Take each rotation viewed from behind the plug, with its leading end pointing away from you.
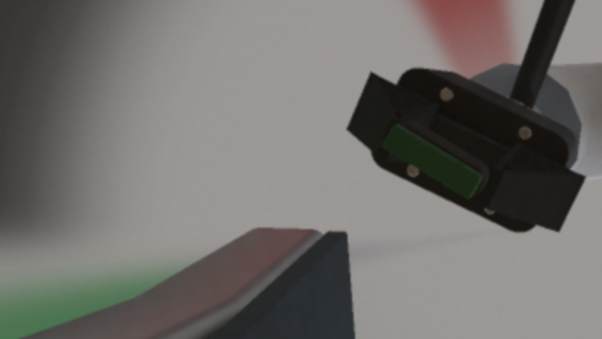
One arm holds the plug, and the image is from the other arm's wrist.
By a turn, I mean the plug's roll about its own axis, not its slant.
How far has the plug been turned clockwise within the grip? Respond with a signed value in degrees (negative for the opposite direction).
-5.8
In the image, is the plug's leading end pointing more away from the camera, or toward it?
toward
